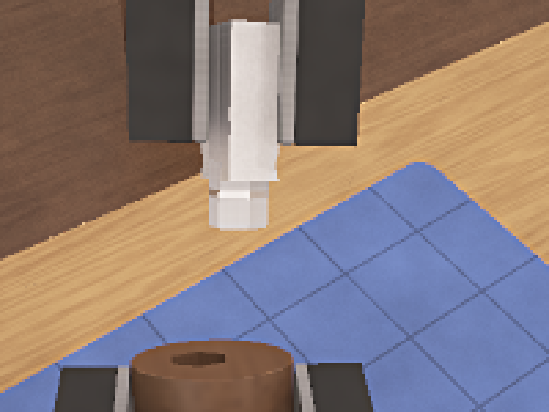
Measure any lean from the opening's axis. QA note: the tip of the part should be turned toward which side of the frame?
Right
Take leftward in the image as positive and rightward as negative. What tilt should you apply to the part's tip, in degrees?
-2°
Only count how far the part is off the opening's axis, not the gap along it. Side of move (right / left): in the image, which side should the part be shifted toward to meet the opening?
Left
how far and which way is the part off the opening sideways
8 mm right
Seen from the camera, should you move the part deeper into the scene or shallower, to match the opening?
Deeper
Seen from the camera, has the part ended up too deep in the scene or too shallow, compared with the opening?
Too shallow
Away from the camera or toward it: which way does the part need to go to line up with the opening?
away
